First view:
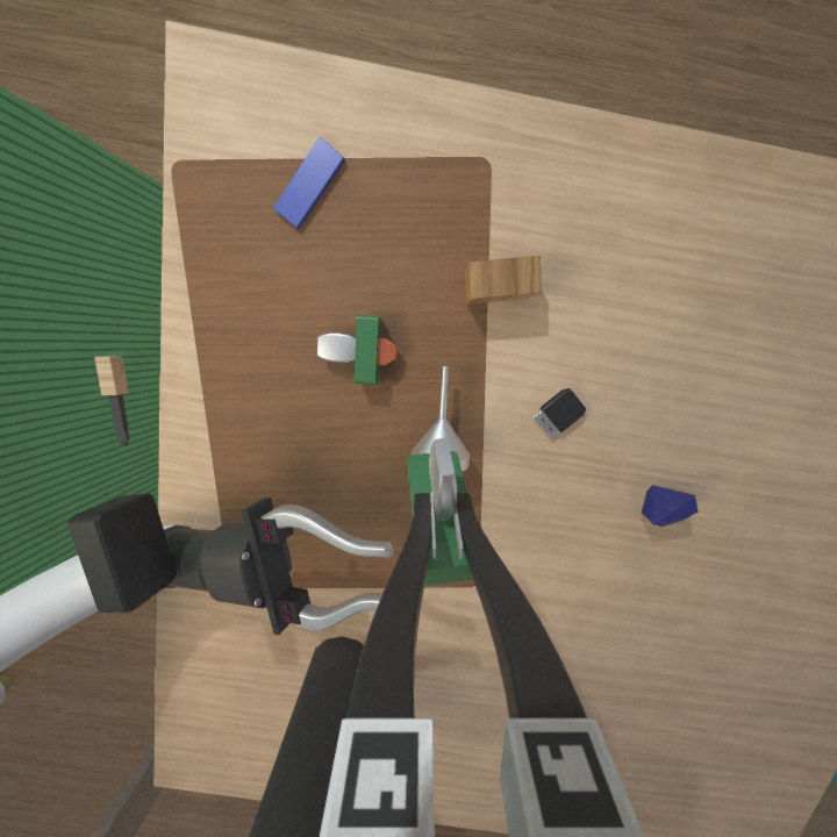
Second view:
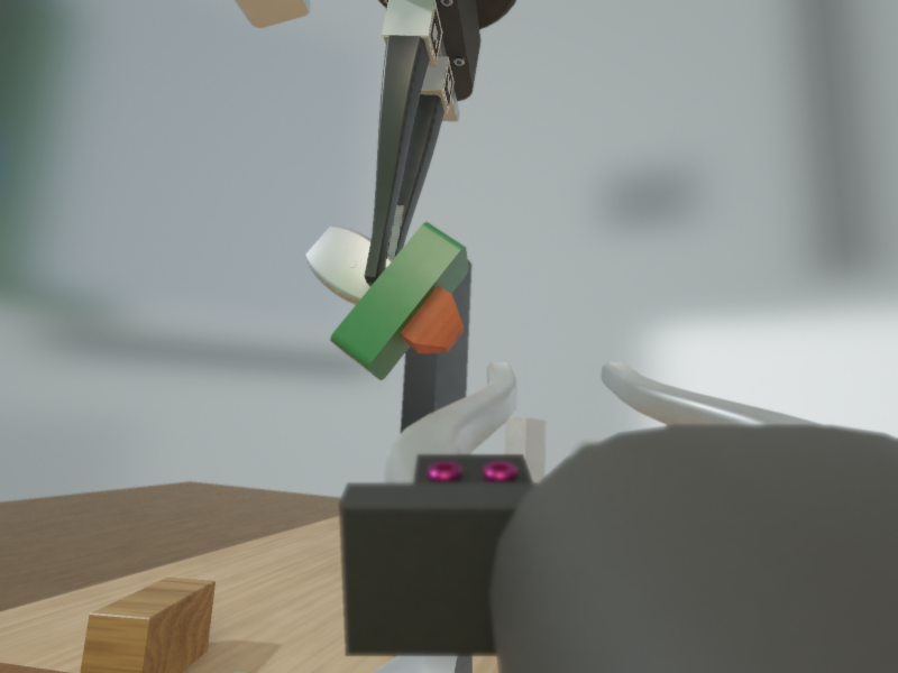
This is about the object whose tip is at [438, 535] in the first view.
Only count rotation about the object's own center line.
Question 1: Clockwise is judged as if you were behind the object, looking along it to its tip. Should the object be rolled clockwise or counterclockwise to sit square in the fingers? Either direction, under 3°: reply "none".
clockwise
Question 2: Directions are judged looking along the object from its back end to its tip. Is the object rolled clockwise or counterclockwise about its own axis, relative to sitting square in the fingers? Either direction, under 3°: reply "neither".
counterclockwise
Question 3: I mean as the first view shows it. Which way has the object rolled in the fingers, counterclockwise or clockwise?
counterclockwise
